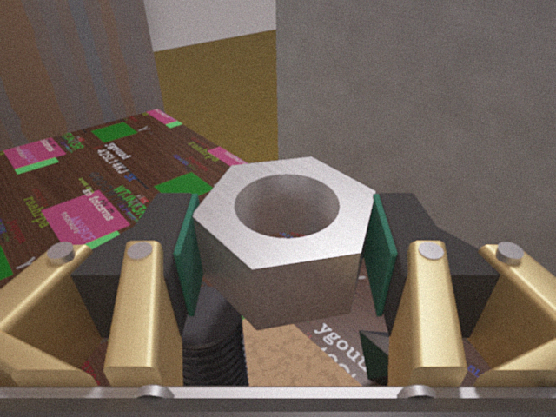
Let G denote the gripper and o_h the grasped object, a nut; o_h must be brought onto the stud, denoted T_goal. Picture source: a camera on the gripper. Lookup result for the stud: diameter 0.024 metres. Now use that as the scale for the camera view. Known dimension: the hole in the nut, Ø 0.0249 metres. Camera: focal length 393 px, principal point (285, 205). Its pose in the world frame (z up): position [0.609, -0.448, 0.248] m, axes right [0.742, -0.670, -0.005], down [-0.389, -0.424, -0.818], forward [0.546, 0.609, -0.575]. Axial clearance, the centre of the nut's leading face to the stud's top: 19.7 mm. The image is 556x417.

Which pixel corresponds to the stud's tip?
(201, 313)
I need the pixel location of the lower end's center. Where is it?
(286, 263)
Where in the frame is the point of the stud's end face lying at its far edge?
(201, 286)
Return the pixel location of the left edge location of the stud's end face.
(163, 318)
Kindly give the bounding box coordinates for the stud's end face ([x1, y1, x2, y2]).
[163, 286, 237, 345]
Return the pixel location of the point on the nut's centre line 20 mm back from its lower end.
(287, 204)
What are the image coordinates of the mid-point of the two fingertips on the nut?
(285, 225)
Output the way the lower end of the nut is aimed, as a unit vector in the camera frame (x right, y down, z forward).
[0.00, 0.79, 0.61]
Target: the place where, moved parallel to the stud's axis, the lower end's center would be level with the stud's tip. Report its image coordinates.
(287, 311)
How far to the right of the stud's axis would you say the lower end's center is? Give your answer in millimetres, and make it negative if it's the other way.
25.2
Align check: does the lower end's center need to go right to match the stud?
no
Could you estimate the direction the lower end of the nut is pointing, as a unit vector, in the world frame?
[0.03, 0.04, -1.00]
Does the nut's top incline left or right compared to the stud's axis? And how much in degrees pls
0 degrees
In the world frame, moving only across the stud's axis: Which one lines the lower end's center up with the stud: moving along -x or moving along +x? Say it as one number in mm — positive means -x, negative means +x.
19.3
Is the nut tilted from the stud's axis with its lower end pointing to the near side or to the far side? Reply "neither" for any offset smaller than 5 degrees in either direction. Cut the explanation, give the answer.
neither
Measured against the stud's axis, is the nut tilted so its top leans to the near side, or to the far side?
near side
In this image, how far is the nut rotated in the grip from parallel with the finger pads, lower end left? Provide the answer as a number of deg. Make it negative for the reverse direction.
0
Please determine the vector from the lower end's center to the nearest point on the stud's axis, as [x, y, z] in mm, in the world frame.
[-19.3, 16.6, 0.0]
